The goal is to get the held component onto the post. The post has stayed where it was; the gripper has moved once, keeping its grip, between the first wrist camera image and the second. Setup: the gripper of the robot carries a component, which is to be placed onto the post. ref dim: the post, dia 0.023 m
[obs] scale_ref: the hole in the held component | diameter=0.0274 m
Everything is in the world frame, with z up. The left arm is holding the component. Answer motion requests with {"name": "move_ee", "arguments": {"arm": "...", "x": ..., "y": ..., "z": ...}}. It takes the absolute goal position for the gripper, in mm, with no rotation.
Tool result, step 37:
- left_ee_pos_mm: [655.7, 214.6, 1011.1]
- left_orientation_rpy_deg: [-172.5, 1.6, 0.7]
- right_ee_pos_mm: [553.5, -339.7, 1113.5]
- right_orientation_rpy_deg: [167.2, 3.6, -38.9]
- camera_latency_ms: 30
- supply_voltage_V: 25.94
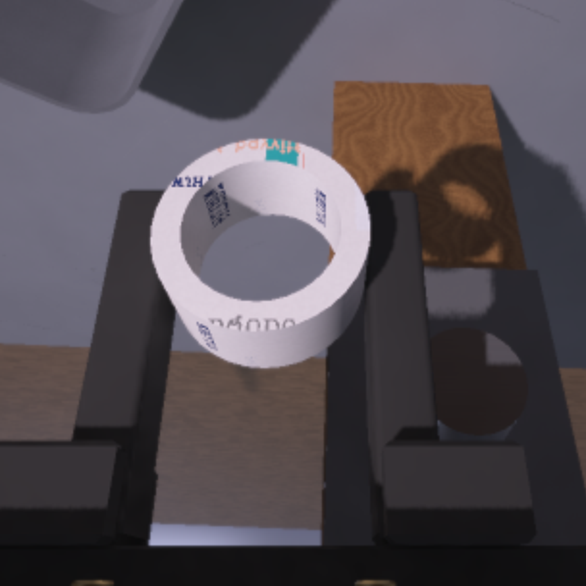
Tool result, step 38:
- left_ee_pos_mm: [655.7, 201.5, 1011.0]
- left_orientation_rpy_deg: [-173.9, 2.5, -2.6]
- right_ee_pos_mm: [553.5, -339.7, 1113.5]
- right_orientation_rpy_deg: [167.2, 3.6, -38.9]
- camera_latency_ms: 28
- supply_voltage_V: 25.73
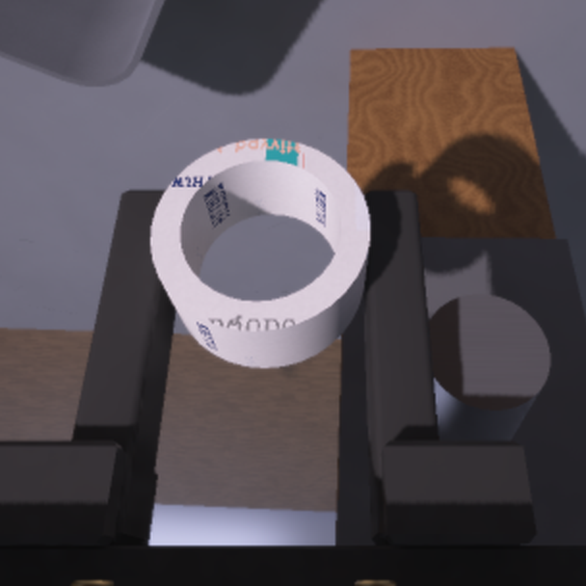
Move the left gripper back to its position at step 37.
{"name": "move_ee", "arguments": {"arm": "left", "x": 655.7, "y": 214.6, "z": 1011.1}}
